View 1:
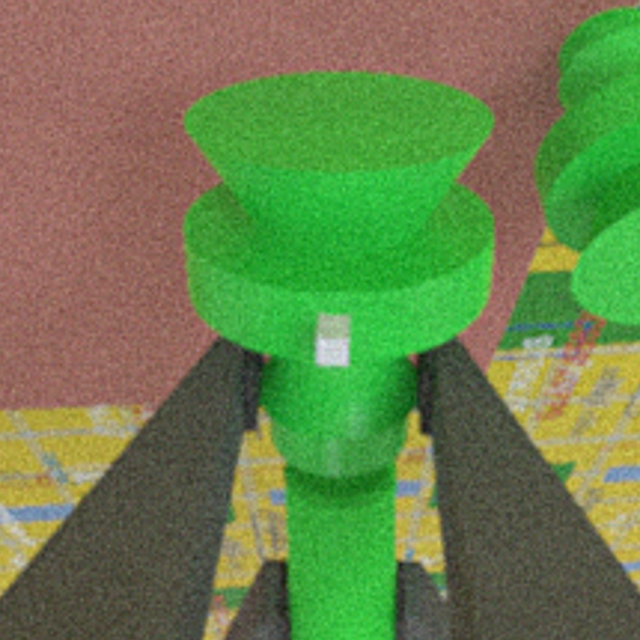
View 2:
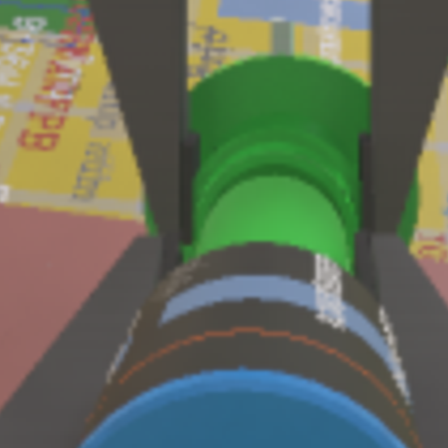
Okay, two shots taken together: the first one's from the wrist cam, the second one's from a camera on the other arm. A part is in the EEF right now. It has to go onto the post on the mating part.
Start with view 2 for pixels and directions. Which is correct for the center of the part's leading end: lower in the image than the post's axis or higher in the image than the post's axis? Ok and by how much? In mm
higher, 0.1 mm
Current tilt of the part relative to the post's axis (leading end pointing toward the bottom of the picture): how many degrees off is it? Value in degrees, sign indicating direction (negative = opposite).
-1
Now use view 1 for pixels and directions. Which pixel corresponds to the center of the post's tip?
[339, 462]
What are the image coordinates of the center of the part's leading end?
[339, 430]
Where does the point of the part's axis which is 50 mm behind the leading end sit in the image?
[339, 189]
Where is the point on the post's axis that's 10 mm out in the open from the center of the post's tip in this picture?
[339, 420]
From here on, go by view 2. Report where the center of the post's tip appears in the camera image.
[273, 245]
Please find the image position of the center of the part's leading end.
[274, 233]
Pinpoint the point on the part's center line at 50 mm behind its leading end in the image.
[283, 181]
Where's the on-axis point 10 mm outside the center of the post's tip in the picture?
[275, 231]
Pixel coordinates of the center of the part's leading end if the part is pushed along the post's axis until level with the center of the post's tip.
[273, 244]
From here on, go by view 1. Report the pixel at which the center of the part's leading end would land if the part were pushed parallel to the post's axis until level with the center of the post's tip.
[339, 462]
